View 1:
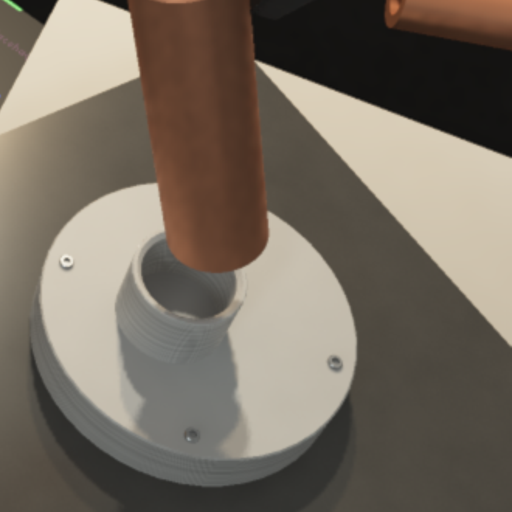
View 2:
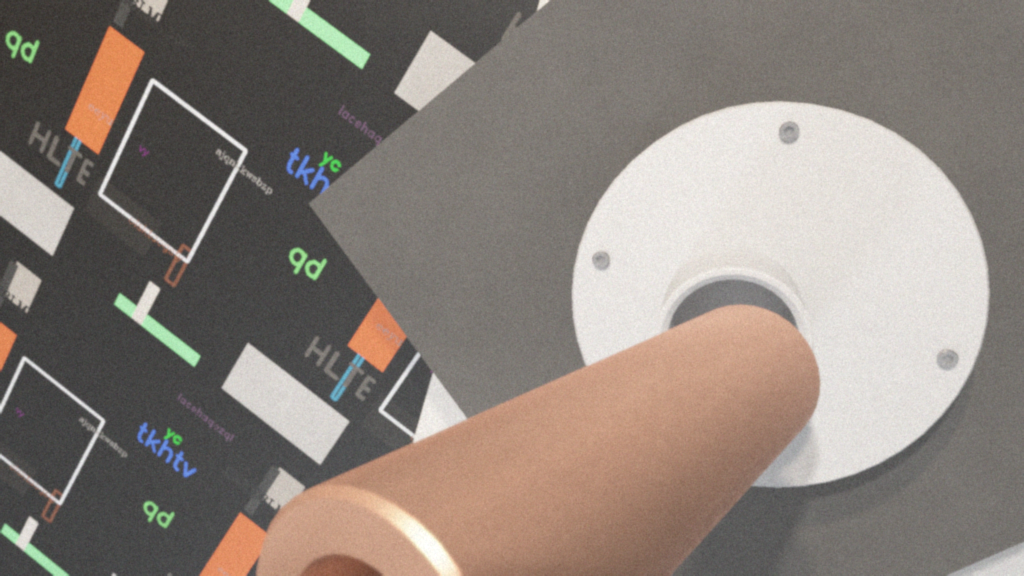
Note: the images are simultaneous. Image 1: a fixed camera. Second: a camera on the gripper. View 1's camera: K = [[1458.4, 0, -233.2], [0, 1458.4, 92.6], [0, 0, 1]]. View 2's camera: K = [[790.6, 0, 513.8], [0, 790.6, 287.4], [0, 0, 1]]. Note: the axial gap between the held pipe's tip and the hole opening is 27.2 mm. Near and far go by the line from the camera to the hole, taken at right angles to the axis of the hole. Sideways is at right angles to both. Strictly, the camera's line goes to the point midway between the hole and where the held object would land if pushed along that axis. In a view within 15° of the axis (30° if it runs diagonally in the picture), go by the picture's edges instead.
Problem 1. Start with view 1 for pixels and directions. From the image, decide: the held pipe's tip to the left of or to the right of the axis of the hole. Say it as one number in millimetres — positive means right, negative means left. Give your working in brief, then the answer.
Leading end at (217, 233), hole at (190, 274)
Gap along the axis ≈ 27.2 mm
Pushed straight in, it lands at (196, 273)
Its miss has a component of 5.6 px right
Scale that way ≈ 2.93 px/mm
Offset = 5.6 / 2.93 = 1.9 mm
=> 1.9

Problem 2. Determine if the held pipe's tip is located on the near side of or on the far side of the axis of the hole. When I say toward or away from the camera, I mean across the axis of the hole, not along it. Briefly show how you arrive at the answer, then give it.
View 1: leading end at (217, 233), hole at (190, 274)
View 2: leading end at (743, 377), hole at (732, 343)
Let g be the gap along the axis, d the offset away from view 1's camera, and s the offset to the right in view 1
s ≈ 1.9 mm
In view 1 it looks 16.7 mm out along the axis: 0.57 g + 0.82 d = 16.7
In view 2 it looks 7.8 mm out along the axis: 0.3 g - 0.85 d + 0.43 s = 7.8
Solving: g = 27.3 mm, d = 1.4 mm
=> Far side

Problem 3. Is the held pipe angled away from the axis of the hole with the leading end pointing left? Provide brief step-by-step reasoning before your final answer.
Leading end at (217, 233)
50 mm back along its center line: (205, 136)
If it were straight, that would be at (259, 148)
The difference has a component of 54.5 px left
At about 3.28 px/mm, that's 54.5 / 3.28 = 16.6 mm
Its back end leans asin(16.6 / 50) = 19° that way, so its leading end points right
=> No

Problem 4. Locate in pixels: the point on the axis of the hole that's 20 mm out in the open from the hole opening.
(204, 244)

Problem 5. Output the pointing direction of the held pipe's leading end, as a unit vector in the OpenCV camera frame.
[0.28, 0.69, 0.67]

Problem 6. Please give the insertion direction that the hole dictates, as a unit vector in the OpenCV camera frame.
[-0.03, 0.61, 0.79]

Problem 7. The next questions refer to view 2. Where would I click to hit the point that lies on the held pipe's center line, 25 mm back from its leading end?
(706, 403)

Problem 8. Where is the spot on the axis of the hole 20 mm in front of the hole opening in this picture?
(733, 368)

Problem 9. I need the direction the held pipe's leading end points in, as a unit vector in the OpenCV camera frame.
[0.55, -0.13, 0.82]

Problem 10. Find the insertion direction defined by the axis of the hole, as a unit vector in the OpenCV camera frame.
[0.25, -0.23, 0.94]

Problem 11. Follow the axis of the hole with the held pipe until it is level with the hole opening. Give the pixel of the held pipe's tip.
(741, 342)

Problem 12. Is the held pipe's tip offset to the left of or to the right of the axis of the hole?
Right

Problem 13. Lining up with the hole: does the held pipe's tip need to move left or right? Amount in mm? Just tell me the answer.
2.3 mm left
